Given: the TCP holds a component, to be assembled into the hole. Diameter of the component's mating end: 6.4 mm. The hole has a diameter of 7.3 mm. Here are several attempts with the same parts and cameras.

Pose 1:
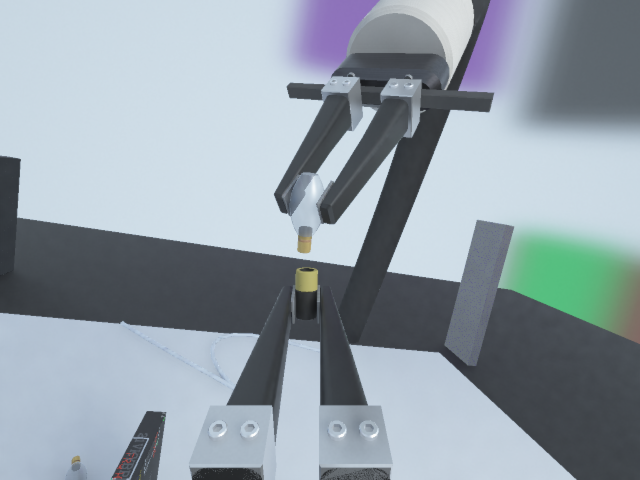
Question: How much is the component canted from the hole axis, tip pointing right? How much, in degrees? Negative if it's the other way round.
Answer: -4
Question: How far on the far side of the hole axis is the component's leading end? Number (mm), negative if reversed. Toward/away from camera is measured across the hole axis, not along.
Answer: -2.5
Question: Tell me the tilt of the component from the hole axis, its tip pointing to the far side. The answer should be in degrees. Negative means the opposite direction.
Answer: 12
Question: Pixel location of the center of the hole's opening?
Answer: [306, 269]
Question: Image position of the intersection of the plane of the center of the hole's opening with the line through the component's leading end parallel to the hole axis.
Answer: [303, 270]
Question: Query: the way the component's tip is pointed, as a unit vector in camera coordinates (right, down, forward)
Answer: [-0.09, 0.94, 0.34]

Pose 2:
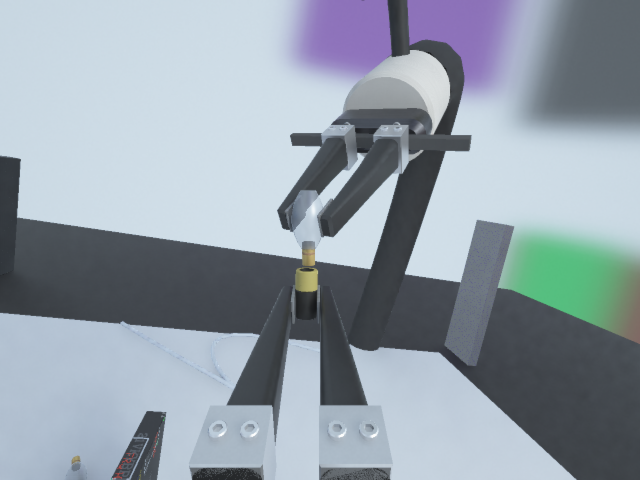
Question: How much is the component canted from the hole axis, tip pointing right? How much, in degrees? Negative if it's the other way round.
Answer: 1
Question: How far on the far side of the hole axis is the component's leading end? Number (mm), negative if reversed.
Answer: 4.0
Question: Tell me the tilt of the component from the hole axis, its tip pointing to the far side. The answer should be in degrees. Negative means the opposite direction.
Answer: 2
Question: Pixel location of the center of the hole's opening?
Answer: [306, 269]
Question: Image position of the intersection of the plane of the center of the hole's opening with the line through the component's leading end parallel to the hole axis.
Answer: [308, 267]
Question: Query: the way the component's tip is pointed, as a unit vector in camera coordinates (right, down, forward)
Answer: [0.00, 0.98, 0.18]

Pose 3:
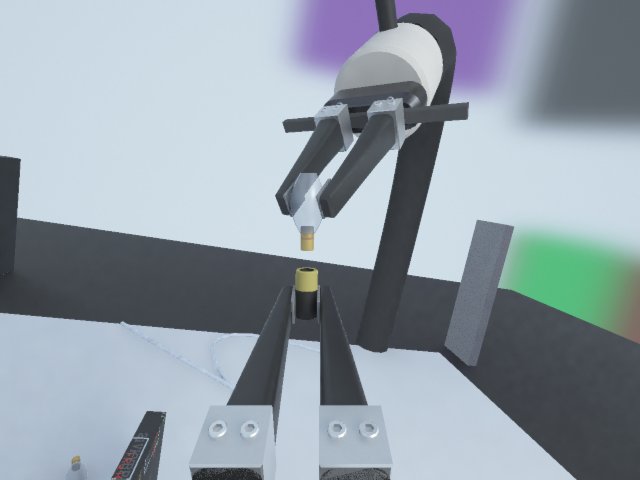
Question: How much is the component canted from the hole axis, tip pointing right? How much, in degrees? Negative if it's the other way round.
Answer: 0
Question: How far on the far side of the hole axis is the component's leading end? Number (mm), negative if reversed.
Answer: 0.0
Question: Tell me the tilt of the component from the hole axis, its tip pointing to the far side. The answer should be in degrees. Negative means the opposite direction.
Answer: 0
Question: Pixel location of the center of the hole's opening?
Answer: [306, 269]
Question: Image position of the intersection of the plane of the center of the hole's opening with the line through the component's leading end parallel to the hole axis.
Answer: [306, 269]
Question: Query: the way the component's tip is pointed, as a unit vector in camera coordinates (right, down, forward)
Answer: [-0.02, 0.99, 0.14]

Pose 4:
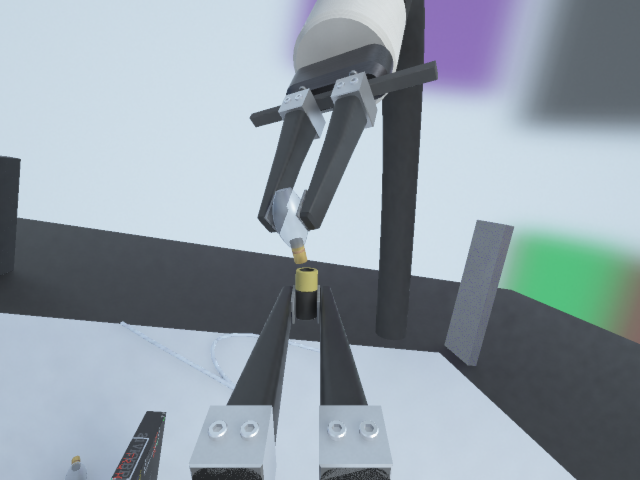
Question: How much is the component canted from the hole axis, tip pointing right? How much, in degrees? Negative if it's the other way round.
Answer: 14
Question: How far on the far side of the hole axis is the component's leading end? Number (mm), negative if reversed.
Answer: 3.4
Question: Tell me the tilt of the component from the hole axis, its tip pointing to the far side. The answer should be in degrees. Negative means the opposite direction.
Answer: 9
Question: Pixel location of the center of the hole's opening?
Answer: [306, 269]
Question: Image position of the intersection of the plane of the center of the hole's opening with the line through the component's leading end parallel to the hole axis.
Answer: [301, 268]
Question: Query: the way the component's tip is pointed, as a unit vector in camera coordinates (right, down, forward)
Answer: [0.21, 0.93, 0.30]

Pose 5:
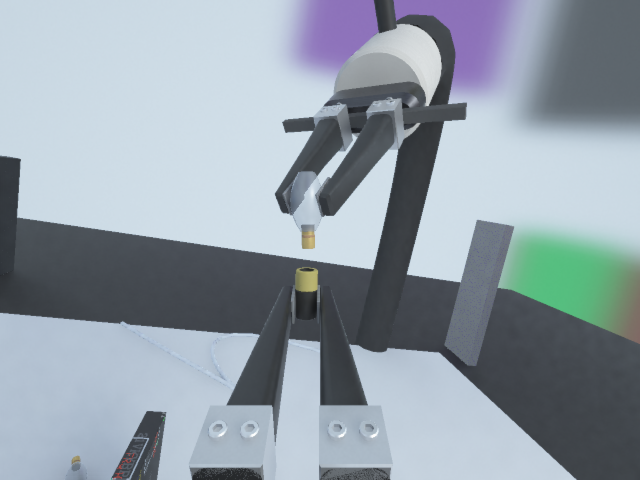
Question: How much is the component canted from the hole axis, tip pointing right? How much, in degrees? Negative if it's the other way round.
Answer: 2
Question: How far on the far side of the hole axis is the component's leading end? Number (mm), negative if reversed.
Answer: 1.3
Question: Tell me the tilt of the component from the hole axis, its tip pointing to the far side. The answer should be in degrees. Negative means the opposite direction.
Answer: -2
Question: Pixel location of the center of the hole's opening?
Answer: [306, 269]
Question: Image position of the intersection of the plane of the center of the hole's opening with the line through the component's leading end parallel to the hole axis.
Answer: [308, 269]
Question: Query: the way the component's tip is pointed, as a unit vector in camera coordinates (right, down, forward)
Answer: [0.02, 0.99, 0.11]

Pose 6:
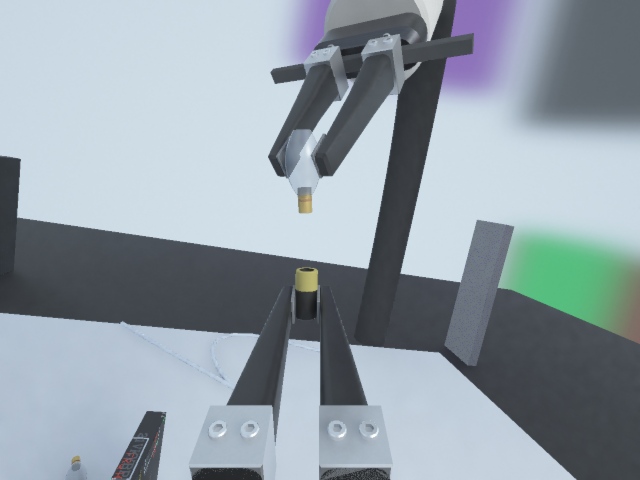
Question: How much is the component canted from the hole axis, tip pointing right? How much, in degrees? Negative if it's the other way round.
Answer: 3
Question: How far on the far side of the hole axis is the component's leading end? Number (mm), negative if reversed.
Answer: -3.6
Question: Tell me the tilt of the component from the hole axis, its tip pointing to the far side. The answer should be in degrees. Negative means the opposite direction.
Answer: 6
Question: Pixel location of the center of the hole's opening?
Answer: [306, 269]
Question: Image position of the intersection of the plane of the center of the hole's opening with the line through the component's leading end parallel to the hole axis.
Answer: [304, 271]
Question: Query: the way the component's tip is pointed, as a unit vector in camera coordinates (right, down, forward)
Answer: [0.03, 0.97, 0.25]

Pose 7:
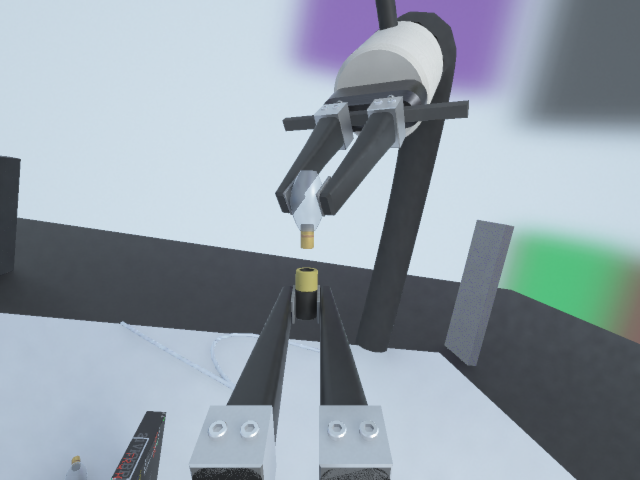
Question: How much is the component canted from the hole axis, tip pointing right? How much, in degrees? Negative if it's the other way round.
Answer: 0
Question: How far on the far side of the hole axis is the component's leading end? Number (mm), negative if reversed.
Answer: 0.0
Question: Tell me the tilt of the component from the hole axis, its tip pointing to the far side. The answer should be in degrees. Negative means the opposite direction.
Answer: 0
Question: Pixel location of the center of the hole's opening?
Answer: [306, 269]
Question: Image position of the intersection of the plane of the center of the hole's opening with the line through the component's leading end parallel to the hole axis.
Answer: [306, 269]
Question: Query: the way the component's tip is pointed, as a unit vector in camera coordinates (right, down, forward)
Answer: [-0.02, 0.99, 0.14]

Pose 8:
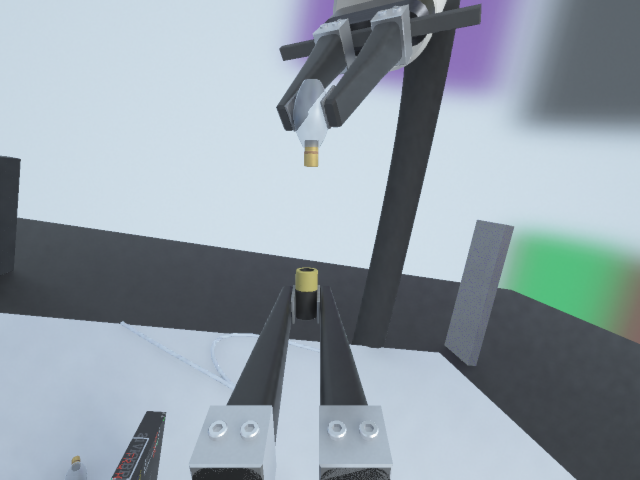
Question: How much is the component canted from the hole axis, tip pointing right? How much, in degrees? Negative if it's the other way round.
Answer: 0
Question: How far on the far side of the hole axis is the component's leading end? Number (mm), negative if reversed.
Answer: -3.2
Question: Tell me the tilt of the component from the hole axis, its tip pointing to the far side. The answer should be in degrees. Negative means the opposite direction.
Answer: 2
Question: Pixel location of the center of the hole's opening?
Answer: [306, 269]
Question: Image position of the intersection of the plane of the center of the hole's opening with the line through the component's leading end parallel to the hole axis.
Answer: [309, 271]
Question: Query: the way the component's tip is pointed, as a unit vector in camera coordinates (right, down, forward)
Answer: [-0.02, 0.98, 0.17]
